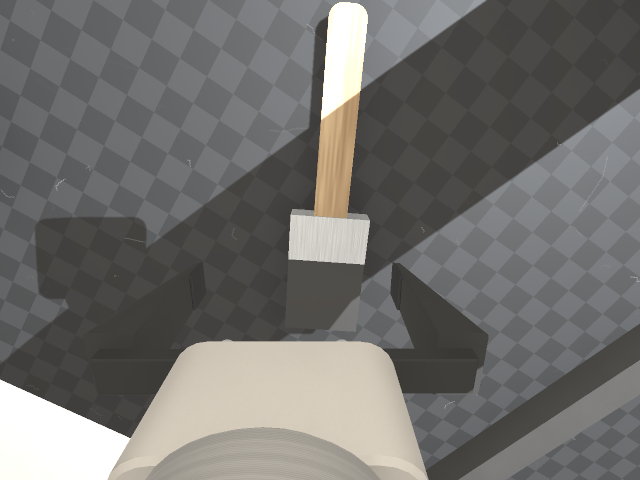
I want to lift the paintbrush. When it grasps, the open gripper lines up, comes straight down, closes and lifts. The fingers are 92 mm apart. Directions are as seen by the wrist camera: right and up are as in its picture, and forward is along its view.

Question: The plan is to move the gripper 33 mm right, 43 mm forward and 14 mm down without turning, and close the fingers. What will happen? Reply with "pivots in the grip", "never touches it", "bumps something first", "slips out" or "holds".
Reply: holds

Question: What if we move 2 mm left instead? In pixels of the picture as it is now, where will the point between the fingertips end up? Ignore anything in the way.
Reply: (293, 278)

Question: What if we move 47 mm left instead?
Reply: (203, 278)

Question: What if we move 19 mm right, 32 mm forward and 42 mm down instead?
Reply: (333, 343)

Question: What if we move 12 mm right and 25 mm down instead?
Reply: (322, 329)

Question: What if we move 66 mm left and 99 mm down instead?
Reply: (165, 478)
